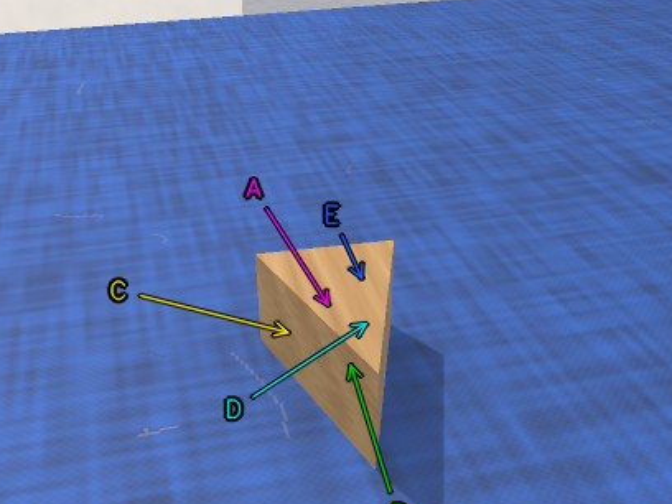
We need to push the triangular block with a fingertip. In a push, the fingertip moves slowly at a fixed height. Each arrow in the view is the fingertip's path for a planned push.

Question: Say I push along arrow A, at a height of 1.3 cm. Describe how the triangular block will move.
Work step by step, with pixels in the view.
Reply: The push goes from (266, 208) to (328, 304).
In the view, it goes mostly down.
The center of mass is at (340, 328). Projected to the push's height, it's at (340, 323).
The push's line passes through the center of mass.
Pushing down, through the center of mass, slides it with almost no turn.
Answer: It slides along with almost no turn.
